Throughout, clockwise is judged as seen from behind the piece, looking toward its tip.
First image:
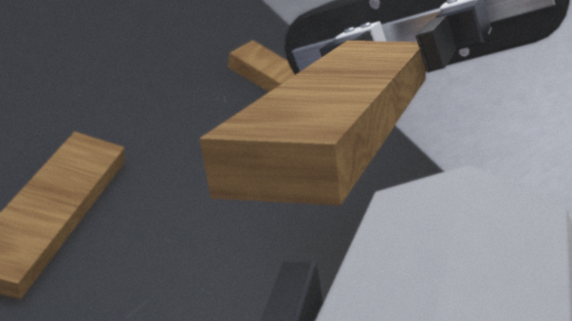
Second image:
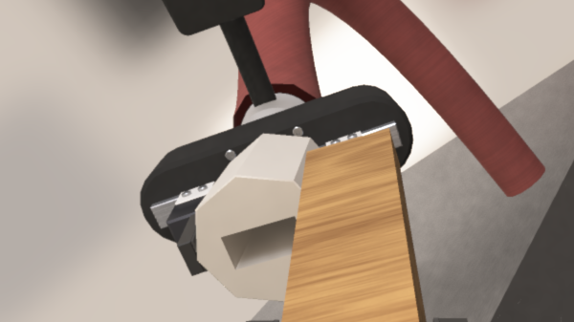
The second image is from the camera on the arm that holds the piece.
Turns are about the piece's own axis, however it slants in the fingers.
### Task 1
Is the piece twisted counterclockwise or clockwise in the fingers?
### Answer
Counterclockwise

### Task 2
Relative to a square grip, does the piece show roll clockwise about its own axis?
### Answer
No
